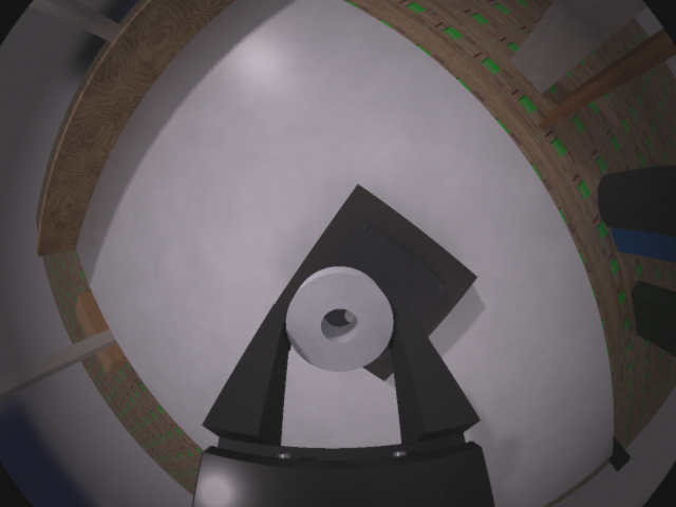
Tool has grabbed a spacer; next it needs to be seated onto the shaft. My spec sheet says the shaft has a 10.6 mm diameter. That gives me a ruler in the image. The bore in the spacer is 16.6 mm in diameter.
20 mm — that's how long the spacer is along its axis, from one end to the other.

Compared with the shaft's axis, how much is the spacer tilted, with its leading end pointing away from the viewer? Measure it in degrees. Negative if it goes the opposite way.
+5.4
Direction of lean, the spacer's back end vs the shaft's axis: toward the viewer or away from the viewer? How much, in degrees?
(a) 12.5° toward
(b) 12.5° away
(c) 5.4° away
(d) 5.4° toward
d
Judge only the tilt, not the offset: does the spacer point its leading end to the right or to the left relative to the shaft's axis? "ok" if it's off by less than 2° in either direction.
left
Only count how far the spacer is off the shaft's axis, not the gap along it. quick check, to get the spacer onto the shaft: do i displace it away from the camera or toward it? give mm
away from the camera, 16.5 mm
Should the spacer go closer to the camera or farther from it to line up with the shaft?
Farther
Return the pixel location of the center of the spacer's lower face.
(339, 312)
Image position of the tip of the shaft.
(352, 315)
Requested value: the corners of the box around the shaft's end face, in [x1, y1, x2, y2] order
[344, 308, 359, 322]
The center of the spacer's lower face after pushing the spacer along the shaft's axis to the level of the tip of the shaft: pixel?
(349, 290)
